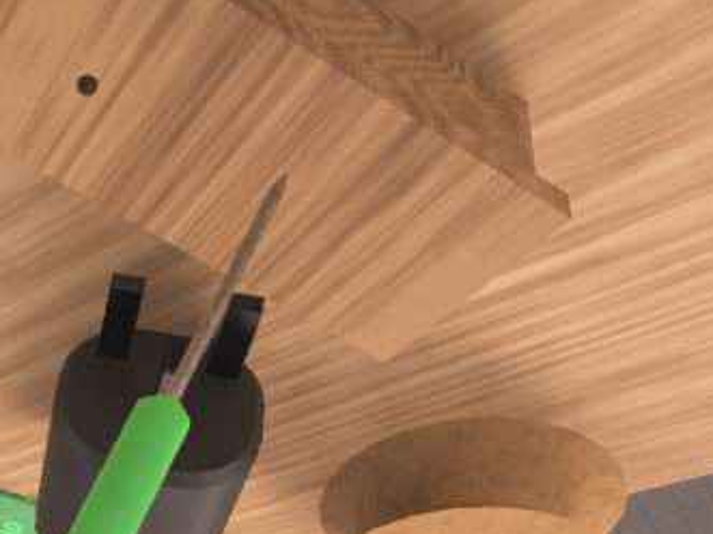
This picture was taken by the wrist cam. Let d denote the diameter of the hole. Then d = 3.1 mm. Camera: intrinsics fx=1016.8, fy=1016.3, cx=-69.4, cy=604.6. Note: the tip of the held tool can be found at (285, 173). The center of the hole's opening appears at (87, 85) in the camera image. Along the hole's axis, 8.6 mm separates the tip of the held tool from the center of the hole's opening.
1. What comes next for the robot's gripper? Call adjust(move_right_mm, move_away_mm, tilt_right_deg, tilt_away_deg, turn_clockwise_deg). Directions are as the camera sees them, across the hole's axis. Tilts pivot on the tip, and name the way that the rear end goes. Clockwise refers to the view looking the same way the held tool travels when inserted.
adjust(-28.3, -4.9, 16, -12, 0)
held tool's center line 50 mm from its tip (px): (130, 478)
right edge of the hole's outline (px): (98, 86)
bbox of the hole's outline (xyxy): [76, 74, 98, 95]
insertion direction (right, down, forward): [0.22, -0.84, 0.49]
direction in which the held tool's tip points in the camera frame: [0.47, -0.85, 0.25]
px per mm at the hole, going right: 7.2
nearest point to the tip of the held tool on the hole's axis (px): (77, 123)
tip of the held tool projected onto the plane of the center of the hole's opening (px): (288, 134)
